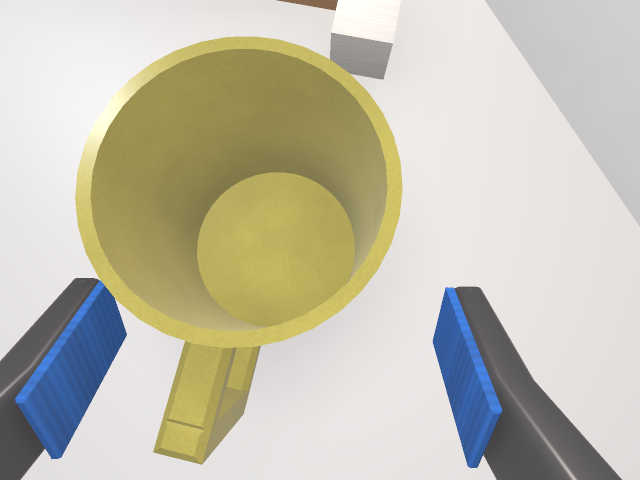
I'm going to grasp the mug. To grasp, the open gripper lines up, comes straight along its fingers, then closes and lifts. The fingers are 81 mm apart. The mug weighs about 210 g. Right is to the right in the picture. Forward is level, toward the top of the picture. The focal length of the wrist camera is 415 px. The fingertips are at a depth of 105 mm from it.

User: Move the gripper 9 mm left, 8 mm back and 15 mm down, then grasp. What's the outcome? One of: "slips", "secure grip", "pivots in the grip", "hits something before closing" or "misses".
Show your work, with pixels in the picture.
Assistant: Open fingertips: [110, 338] and [393, 344]
Their height above the table: 59 mm
Way in: clear.
The fingers overlap it by 31 mm from their tips.
Width at the pads: 40 mm
Once gripped, the pads press on it head-on.
Weight: about 210 g
Center of mass: [262, 246]
The pads can hold that.
Answer: secure grip

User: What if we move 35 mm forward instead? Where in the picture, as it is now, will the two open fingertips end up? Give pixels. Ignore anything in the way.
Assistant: [131, 177] and [430, 183]

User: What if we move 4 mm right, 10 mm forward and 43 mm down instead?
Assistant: [188, 285] and [412, 290]

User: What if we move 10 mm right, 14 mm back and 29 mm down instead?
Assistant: [188, 356] and [446, 362]
